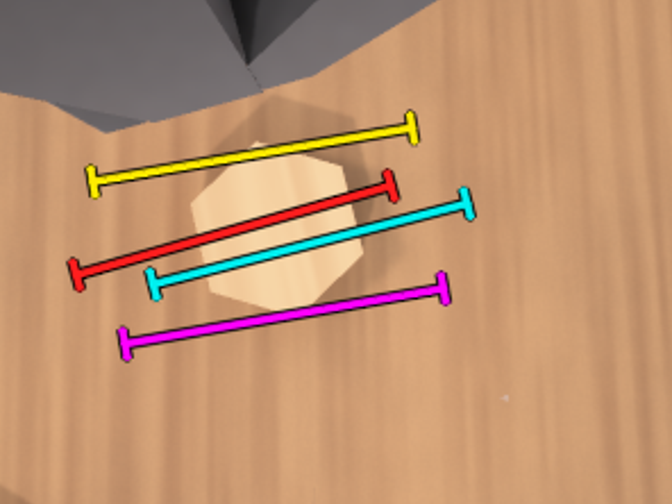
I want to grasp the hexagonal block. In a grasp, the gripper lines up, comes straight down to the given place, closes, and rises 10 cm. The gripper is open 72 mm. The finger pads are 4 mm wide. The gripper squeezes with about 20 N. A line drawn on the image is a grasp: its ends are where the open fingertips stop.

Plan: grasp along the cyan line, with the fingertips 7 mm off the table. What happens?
It's held firmly, and lifts cleanly.
